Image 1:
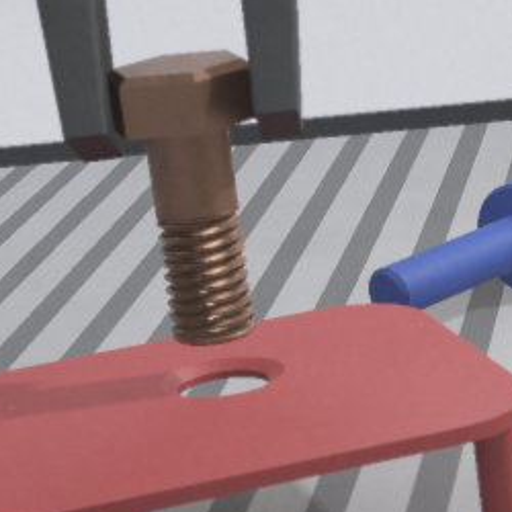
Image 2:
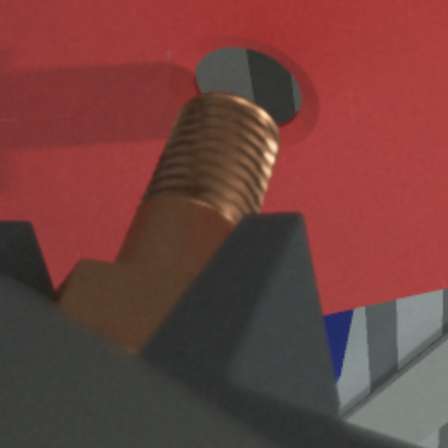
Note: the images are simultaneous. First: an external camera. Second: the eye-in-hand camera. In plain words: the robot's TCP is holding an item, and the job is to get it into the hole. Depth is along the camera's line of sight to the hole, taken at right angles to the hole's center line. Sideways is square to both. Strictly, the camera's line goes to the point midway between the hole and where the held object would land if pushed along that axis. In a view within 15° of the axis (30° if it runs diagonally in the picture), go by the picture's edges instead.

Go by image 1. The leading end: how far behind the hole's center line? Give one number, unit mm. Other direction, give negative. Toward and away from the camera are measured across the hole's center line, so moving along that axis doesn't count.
0.0
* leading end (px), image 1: [214, 333]
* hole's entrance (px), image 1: [222, 376]
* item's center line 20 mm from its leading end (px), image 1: [191, 167]
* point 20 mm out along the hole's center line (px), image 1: [199, 211]
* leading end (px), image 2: [231, 129]
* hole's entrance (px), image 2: [246, 96]
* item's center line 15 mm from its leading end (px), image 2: [190, 238]
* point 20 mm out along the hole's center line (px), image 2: [194, 236]
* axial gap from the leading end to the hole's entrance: 5.3 mm
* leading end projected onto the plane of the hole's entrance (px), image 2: [243, 96]
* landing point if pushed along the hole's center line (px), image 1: [220, 376]
